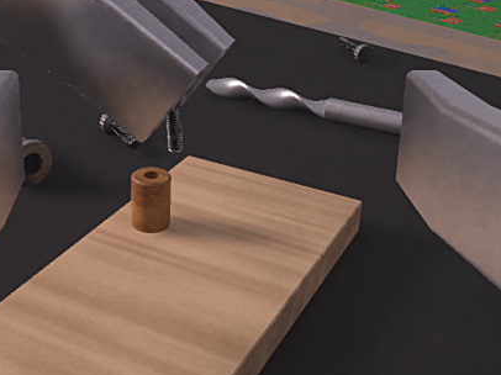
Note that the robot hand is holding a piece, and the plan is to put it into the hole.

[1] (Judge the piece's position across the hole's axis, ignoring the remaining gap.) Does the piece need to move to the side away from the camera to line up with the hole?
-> Yes

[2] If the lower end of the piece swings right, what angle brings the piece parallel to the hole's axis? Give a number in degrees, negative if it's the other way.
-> -3

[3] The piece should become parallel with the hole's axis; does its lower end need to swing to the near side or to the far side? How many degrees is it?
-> 3° to the near side

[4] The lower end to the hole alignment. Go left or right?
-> Left

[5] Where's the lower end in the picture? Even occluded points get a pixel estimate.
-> [175, 148]

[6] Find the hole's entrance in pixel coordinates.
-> [151, 175]

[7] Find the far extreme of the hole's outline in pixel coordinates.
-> [151, 171]

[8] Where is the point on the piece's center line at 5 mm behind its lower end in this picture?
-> [174, 126]

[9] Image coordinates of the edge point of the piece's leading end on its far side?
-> [175, 145]

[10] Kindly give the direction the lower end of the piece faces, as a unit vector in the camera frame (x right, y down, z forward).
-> [0.04, 0.89, 0.45]

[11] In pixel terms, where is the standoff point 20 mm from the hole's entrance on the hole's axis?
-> [152, 86]

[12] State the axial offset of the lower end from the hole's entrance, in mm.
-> 9.2

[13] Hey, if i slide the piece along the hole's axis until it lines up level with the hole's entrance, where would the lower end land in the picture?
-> [174, 189]
